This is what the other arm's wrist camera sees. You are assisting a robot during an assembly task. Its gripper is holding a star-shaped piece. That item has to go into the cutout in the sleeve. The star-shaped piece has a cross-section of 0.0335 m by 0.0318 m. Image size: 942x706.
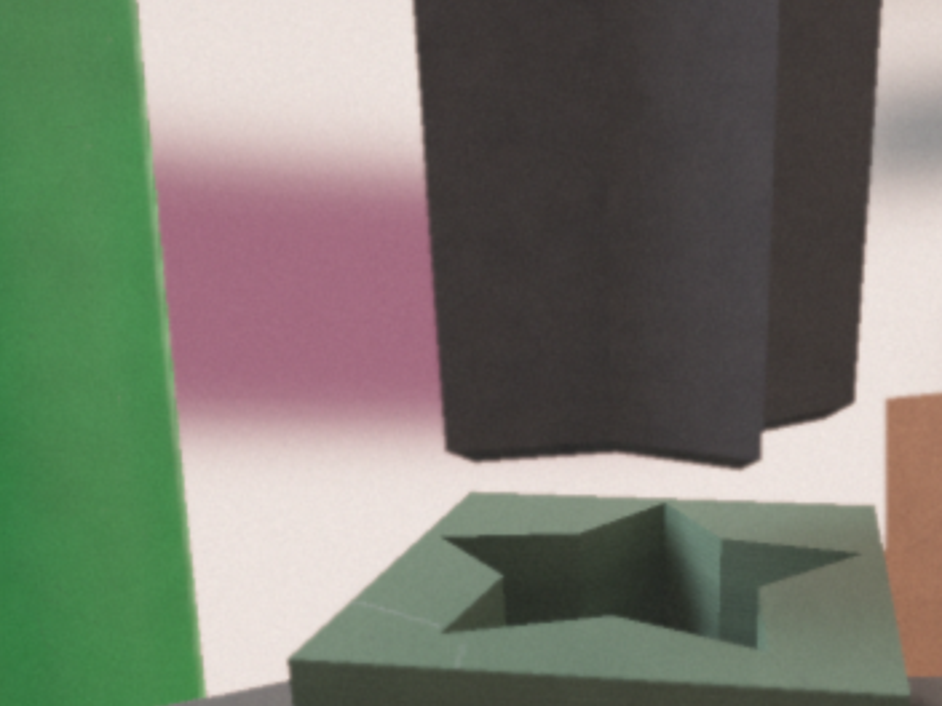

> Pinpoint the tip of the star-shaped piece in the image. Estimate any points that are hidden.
(633,428)
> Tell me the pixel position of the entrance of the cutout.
(634,567)
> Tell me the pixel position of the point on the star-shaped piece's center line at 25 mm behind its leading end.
(631,63)
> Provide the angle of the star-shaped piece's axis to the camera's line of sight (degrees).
78°
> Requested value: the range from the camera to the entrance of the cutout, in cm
8.8 cm
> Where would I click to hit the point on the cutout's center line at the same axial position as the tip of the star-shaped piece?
(633,428)
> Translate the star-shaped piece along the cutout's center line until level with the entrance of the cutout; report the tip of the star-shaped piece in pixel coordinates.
(634,567)
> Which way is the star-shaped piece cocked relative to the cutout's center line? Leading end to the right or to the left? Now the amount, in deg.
0°
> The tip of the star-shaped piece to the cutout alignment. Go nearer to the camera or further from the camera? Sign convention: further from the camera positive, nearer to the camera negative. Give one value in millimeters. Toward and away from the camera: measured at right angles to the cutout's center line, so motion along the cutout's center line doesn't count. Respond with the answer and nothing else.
0.0
